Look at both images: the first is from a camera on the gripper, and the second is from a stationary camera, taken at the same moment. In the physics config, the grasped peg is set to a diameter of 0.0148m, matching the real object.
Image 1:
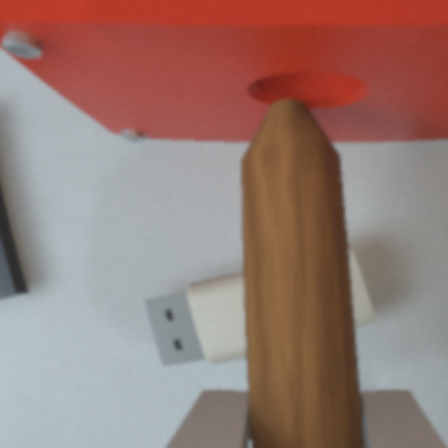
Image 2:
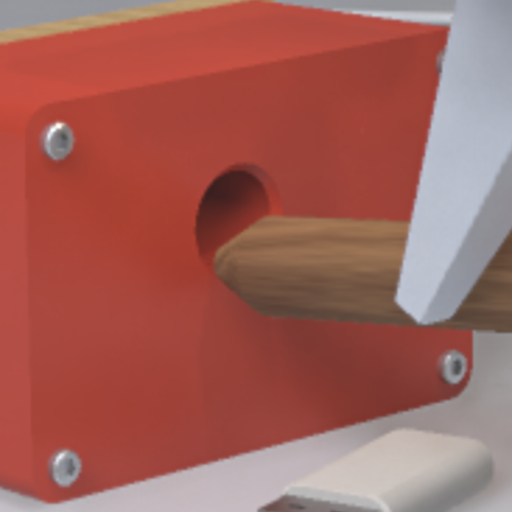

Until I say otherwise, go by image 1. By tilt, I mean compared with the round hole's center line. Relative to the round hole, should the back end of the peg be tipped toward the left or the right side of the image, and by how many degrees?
Toward the left side, 3 degrees
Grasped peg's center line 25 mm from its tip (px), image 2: (358, 270)
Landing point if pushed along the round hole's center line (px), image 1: (288, 103)
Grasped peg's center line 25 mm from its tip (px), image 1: (296, 267)

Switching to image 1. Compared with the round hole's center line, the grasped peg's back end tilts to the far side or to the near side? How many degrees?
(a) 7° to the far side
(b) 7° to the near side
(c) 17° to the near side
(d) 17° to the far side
b
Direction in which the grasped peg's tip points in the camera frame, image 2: [-0.58, 0.00, 0.82]
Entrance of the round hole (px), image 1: (308, 92)
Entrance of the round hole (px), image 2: (239, 222)
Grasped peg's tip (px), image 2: (226, 263)
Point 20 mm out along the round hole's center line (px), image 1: (308, 230)
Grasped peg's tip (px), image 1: (288, 106)

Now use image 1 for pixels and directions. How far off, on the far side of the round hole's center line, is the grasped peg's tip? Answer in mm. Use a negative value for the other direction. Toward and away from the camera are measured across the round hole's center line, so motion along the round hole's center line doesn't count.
+5.8

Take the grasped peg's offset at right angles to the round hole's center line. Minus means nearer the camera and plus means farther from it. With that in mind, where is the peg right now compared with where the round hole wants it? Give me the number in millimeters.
+5.8 mm
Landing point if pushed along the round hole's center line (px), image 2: (224, 263)
